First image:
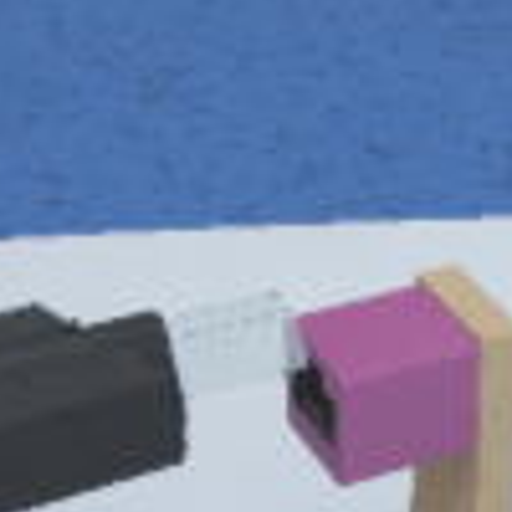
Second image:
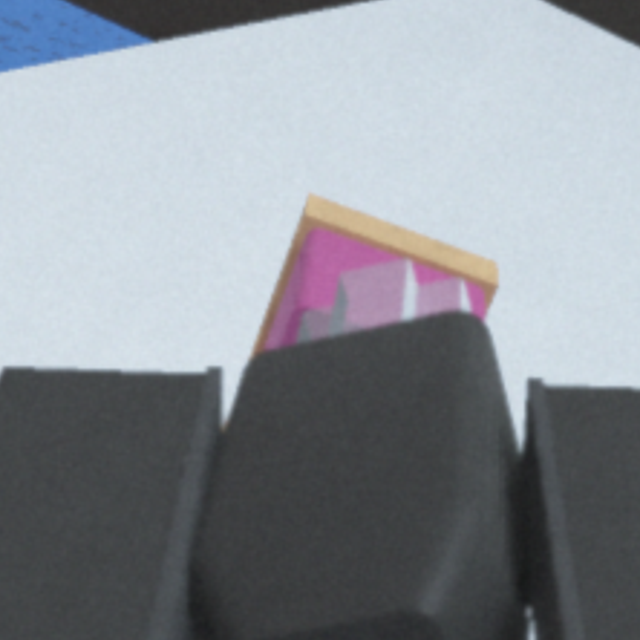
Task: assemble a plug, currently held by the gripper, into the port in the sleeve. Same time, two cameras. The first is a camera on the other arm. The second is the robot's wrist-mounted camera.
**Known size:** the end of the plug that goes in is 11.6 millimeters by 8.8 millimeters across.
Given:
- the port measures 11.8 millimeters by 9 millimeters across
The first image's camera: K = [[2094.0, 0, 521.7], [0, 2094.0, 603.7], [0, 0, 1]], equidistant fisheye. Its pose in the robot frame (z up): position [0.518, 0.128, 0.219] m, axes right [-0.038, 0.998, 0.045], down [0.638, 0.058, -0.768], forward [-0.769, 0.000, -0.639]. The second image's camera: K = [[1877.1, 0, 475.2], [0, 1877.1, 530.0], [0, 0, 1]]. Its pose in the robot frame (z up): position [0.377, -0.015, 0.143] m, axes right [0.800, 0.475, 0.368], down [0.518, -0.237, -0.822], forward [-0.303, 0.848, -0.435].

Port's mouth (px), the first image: (313,402)
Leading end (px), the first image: (285,341)
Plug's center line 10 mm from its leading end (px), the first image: (201,362)
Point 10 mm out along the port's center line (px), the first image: (232,425)
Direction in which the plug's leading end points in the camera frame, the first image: [0.88, -0.27, 0.39]
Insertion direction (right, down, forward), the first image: [0.87, -0.29, 0.40]
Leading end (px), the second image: (394,335)
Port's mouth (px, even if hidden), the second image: (361,424)
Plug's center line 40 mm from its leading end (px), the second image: (361,617)
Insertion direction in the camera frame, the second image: [-0.02, -0.47, 0.88]
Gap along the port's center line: 3 mm
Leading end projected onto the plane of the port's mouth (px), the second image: (395,319)
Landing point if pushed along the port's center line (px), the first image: (310,335)

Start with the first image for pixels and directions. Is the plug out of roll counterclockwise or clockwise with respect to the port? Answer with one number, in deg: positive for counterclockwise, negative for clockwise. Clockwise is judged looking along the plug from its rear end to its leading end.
35

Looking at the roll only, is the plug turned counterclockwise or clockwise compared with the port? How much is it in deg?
Counterclockwise, 35 degrees

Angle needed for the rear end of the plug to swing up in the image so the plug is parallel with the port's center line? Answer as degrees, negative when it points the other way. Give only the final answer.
-1

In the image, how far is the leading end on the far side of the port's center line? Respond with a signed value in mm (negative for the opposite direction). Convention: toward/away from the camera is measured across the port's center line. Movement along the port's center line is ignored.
-5

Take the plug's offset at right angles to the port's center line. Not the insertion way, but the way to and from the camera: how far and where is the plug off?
5 mm too close to the camera

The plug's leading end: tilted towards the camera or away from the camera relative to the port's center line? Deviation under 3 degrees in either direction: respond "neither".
neither

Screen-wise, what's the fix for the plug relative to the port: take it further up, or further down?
Take it further down on the screen.

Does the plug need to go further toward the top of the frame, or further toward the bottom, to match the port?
Further toward the bottom

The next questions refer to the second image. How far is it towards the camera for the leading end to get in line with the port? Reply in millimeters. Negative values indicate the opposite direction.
-9

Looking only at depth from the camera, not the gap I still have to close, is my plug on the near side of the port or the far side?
It's on the near side.
